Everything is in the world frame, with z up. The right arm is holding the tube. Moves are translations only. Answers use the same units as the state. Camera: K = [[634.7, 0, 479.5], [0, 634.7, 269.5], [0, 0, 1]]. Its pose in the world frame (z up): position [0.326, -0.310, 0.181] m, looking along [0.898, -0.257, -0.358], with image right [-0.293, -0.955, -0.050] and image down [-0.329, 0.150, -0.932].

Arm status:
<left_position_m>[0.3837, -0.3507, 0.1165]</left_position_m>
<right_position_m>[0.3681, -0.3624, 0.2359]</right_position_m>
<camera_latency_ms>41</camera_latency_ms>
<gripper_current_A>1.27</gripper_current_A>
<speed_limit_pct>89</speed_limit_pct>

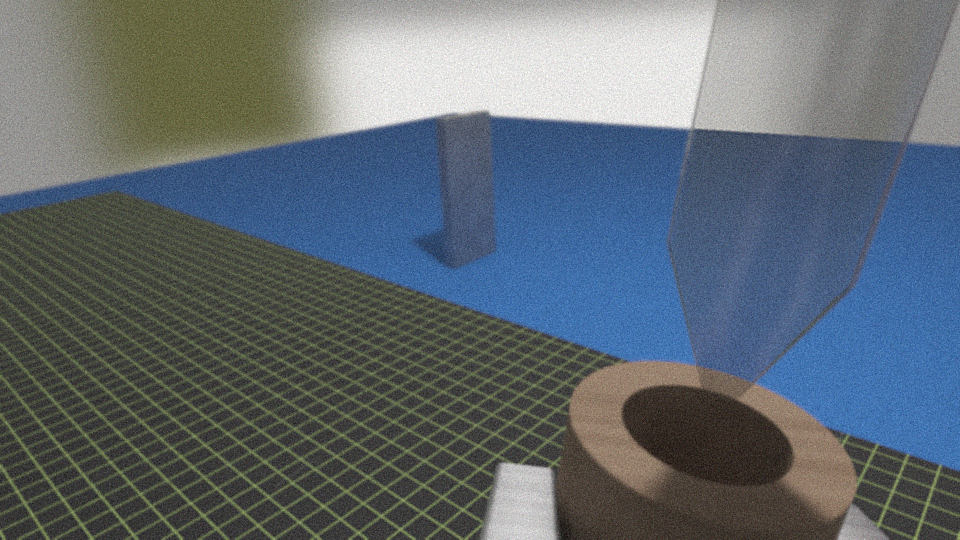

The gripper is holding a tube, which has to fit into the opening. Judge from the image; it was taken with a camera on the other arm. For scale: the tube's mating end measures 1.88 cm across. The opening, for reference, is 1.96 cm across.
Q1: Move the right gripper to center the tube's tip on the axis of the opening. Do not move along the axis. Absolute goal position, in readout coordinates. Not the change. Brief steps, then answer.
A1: Now at [0.3681, -0.3624, 0.2359]
Move by [-0.0009, 0.0016, 0.0002]
x: 0.3681 - 0.0009 = 0.3672
y: -0.3624 + 0.0016 = -0.3608
z: 0.2359 + 0.0002 = 0.2361
Answer: [0.3672, -0.3608, 0.2361]
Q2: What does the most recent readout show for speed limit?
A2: 89%
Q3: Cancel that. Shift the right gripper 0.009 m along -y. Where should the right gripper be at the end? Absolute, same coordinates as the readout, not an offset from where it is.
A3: [0.3681, -0.3714, 0.2359]
